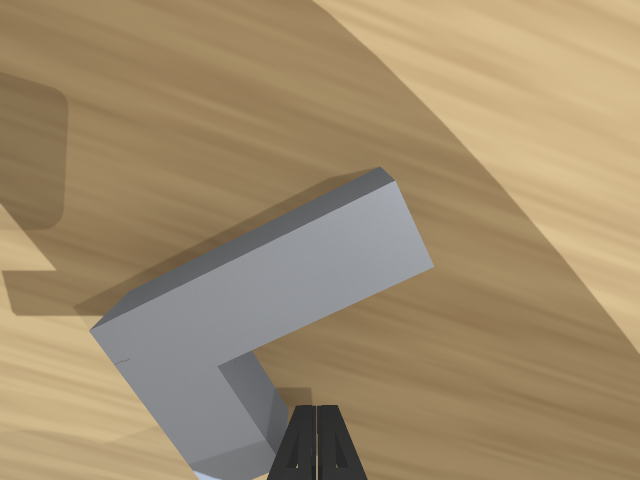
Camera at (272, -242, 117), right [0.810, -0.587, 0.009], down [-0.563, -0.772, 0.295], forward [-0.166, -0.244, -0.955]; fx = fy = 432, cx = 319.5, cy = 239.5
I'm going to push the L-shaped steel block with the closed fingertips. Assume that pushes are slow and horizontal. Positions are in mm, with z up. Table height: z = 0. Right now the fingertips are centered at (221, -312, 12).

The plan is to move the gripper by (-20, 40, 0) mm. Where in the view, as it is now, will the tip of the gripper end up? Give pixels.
(172, 354)

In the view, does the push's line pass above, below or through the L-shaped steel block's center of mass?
Below it

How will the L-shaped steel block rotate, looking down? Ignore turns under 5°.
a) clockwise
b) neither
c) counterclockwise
a

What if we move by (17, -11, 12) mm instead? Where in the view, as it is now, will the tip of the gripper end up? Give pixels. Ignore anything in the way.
(392, 445)
